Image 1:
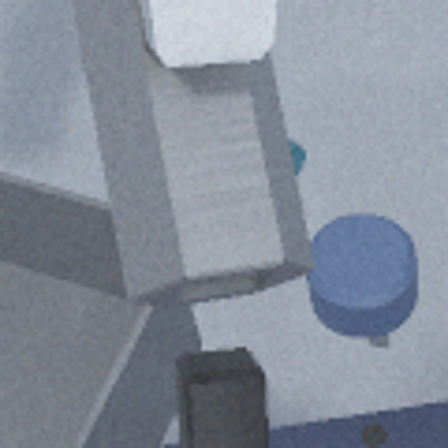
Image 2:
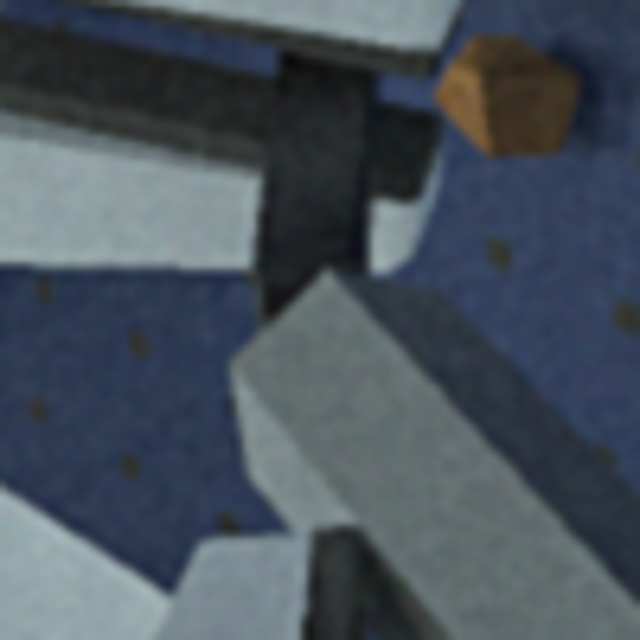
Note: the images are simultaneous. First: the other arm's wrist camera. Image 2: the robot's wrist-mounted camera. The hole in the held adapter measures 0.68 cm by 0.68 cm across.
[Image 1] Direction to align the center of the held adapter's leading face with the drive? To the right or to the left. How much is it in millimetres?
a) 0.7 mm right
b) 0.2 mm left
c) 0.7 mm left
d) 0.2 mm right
c
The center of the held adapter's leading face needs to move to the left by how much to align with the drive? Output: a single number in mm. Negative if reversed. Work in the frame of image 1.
0.7
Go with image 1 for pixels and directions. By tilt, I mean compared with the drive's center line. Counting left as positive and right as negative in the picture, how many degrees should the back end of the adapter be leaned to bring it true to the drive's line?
-8°
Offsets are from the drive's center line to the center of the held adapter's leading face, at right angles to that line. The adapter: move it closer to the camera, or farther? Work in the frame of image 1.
Closer
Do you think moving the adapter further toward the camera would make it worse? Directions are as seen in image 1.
No
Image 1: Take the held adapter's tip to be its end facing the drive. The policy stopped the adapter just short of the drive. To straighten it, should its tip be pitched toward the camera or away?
Its tip should be pitched away from the camera.
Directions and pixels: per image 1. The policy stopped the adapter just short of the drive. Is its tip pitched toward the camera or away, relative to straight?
Its tip is pitched toward the camera.
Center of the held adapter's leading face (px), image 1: (223, 287)
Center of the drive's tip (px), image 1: (218, 360)
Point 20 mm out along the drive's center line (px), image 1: (203, 107)
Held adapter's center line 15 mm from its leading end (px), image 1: (187, 105)
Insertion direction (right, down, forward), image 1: [0.06, 0.91, 0.41]
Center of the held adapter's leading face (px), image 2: (342, 381)
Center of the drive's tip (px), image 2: (307, 315)
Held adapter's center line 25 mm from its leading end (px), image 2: (541, 608)
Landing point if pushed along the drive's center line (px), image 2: (346, 328)
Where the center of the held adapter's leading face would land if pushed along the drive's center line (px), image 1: (226, 350)
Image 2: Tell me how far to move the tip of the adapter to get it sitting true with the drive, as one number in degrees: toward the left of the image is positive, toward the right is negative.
-25°
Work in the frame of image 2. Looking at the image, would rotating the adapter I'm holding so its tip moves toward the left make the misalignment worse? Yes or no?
Yes
